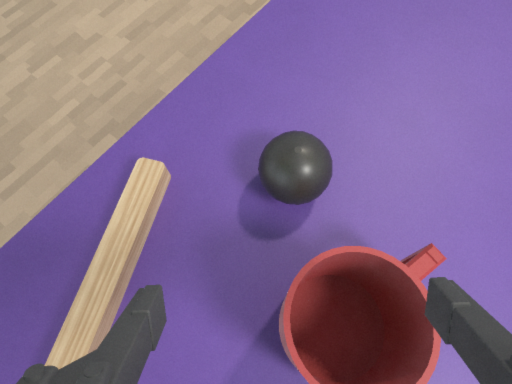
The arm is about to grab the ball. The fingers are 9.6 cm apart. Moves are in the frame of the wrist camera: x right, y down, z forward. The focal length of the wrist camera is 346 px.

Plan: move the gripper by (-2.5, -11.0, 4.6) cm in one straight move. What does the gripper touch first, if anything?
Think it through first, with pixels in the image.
Path of the gripper's tip: (294, 299) to (234, 52)
Height above the table: 14.7 cm to 14.7 cm
Nothing is in the way.
Answer: Nothing

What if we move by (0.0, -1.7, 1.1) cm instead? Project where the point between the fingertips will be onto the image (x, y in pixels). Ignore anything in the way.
(291, 248)

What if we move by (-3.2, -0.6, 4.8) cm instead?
(221, 258)
